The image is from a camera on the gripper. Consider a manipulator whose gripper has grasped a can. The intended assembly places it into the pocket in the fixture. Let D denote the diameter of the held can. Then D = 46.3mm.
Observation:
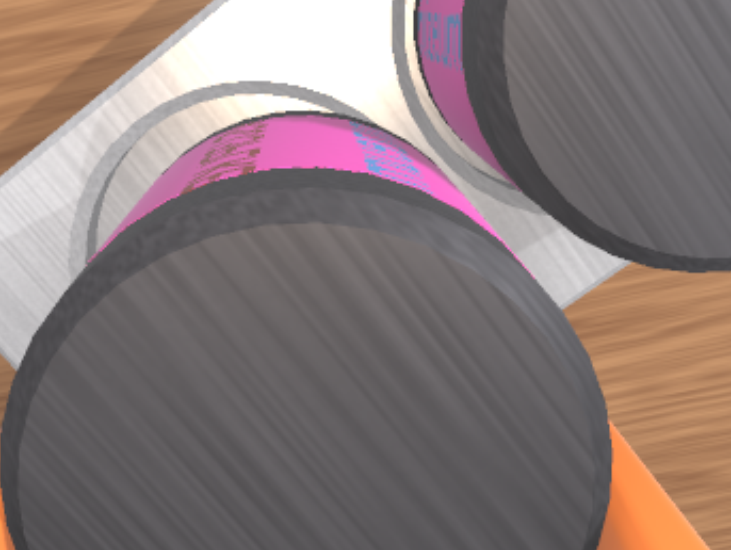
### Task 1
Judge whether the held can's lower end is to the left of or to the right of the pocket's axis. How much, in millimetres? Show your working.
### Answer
Leading end at (303, 290), pocket at (256, 272)
Gap along the axis ≈ 14.2 mm
Pushed straight in, it lands at (303, 261)
Its miss has a component of 45.2 px right
Scale that way ≈ 6.98 px/mm
Offset = 45.2 / 6.98 = 6.5 mm
Answer: right, 6.5 mm

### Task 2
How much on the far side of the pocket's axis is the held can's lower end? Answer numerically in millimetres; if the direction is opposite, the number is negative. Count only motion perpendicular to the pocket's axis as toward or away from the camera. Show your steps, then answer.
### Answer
Leading end at (303, 290), pocket at (256, 272)
Gap along the axis ≈ 14.2 mm
Pushed straight in, it lands at (303, 261)
Its miss has a component of 14.6 px to the near side
Scale that way ≈ 6.71 px/mm
Offset = 14.6 / 6.71 = 2.2 mm
Answer: -2.2

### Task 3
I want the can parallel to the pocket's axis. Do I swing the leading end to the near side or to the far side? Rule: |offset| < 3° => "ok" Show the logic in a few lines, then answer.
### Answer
If it were straight, the can would be seen about 18° from end-on
It's seen about 18° from end-on
Its back end leans 18 - 18 = 0°
Answer: ok
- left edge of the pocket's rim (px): (82, 258)
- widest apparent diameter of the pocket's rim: 348 px
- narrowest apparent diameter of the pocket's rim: 332 px
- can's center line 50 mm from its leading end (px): (305, 490)
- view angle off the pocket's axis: 17°
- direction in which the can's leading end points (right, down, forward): [0.00, -0.29, 0.96]
